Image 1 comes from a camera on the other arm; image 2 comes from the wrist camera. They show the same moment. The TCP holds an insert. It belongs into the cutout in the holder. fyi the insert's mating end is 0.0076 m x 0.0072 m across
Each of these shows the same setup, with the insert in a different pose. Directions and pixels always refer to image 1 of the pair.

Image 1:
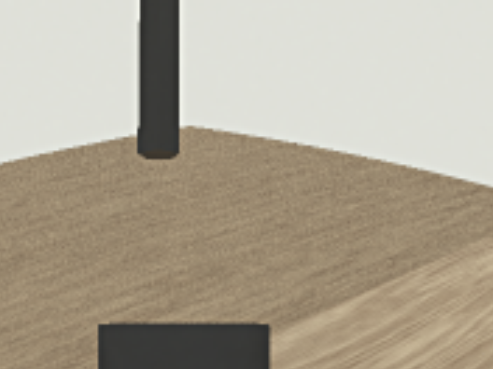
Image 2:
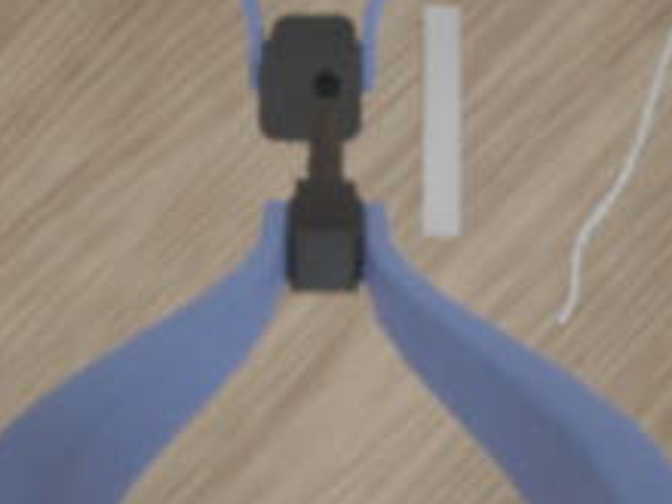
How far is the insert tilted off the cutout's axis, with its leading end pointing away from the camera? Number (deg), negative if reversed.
0
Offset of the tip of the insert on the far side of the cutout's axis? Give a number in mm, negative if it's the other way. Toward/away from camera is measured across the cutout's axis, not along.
0.0
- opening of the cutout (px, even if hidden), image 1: [158, 325]
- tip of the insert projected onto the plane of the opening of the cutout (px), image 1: [158, 325]

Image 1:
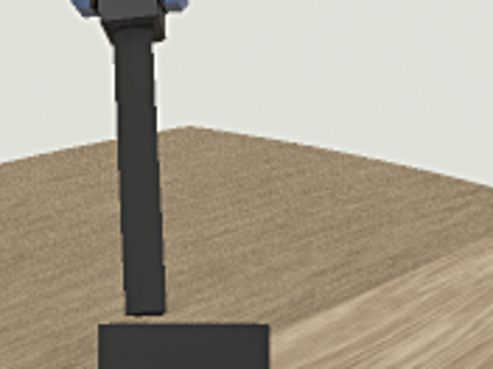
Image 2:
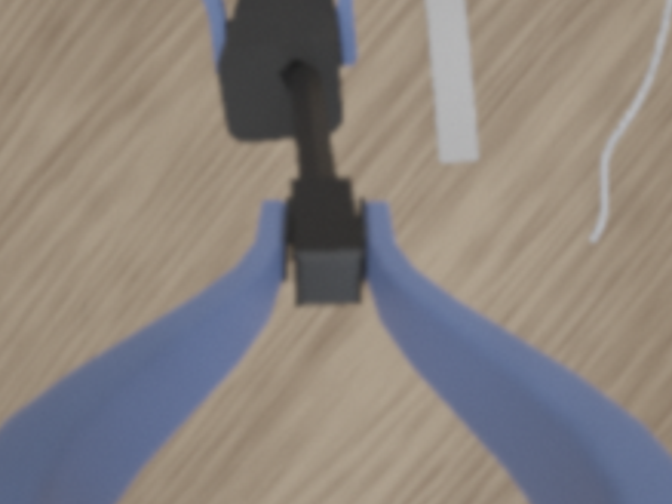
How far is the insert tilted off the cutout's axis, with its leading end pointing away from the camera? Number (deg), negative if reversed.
-3
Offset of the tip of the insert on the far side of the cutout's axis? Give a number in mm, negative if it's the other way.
-0.3
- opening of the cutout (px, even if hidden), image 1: [158, 325]
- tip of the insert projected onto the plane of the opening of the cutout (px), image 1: [147, 325]

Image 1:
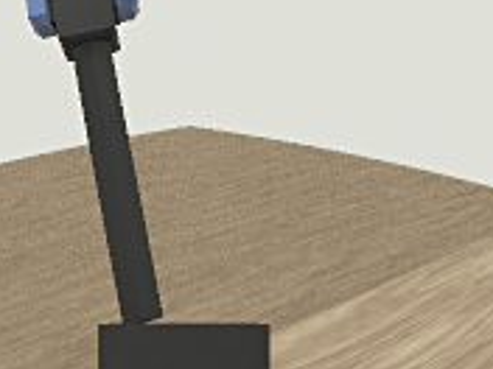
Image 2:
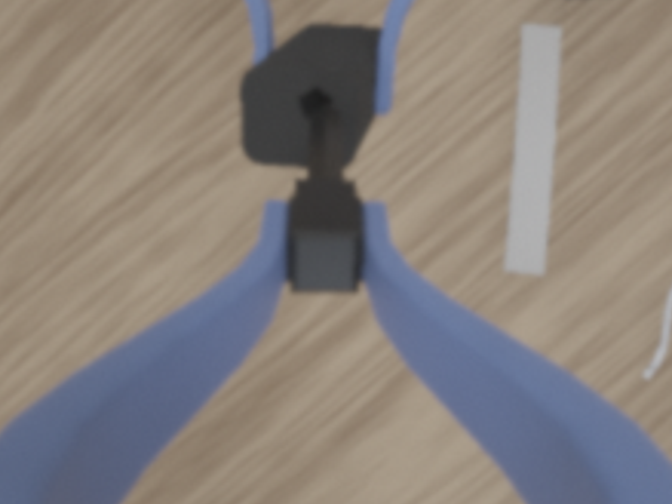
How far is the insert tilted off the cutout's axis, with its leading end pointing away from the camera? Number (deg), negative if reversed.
-1
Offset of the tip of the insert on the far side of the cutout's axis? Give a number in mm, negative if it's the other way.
3.1
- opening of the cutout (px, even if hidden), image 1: [158, 325]
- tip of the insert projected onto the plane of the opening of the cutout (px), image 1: [143, 325]

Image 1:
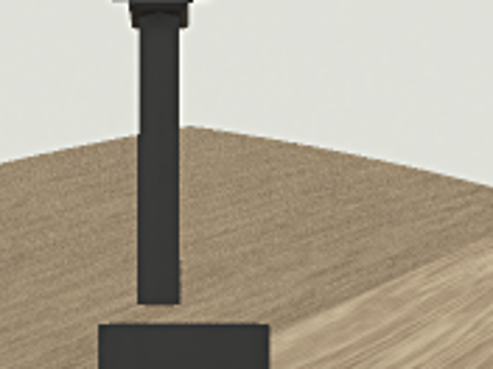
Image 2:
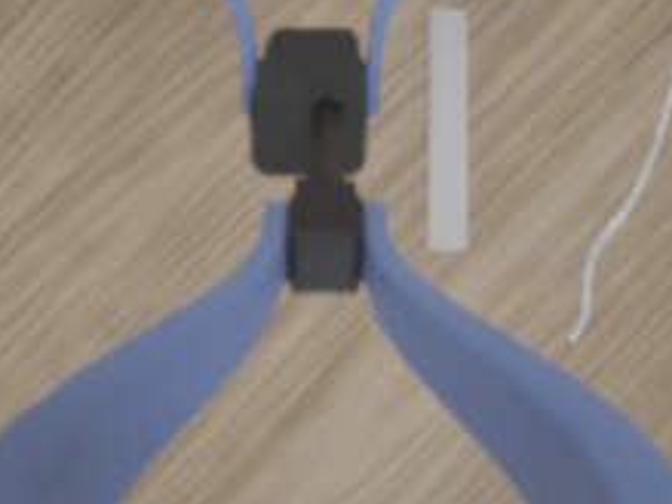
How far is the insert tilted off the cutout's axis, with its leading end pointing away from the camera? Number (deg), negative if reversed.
0
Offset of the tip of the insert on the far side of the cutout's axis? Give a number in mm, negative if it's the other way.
-0.1
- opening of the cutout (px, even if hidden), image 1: [158, 325]
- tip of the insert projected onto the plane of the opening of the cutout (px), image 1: [159, 325]

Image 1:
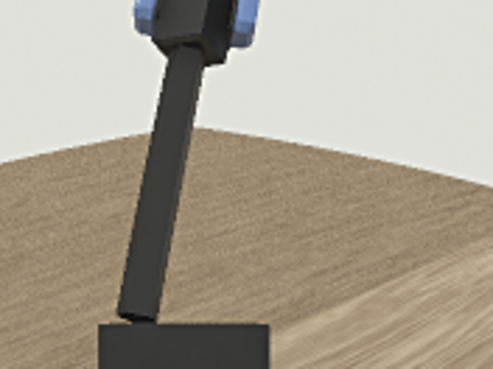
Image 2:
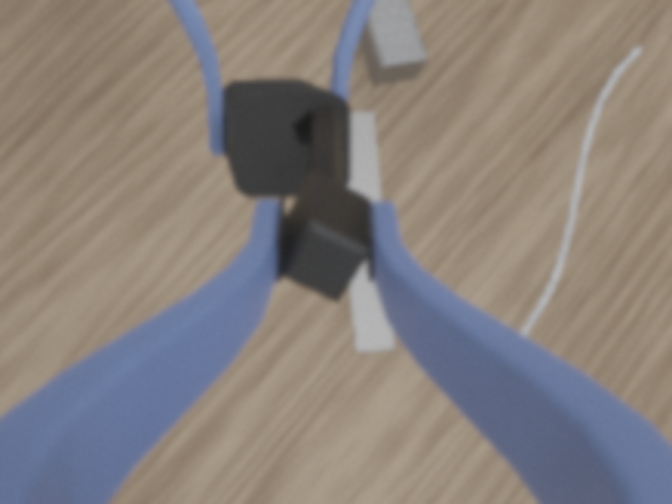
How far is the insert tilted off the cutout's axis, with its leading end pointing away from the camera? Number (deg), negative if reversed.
-11
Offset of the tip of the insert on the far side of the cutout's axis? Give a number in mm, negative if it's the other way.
-2.8
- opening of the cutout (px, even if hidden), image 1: [158, 325]
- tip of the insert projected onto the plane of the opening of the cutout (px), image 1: [136, 324]
